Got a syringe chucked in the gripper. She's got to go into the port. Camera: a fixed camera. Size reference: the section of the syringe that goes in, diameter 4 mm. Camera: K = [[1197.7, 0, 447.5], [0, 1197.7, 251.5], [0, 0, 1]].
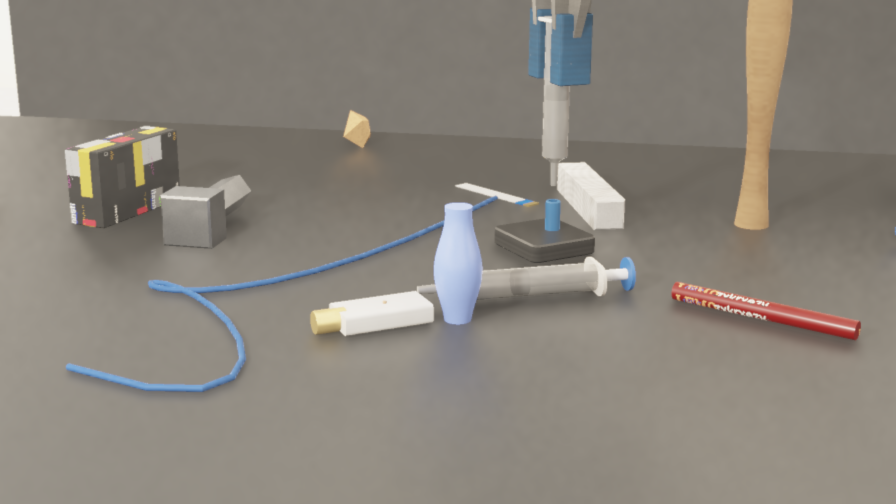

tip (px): x=553, y=185
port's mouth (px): x=553, y=200
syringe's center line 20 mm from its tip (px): x=555, y=144
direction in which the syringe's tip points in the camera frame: [-0.01, 0.95, 0.30]
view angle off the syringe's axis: 76 degrees
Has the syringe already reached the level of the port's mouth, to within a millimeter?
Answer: no
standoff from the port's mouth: 7.8 mm
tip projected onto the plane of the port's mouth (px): x=553, y=200
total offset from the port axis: 0.0 mm
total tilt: 0 degrees
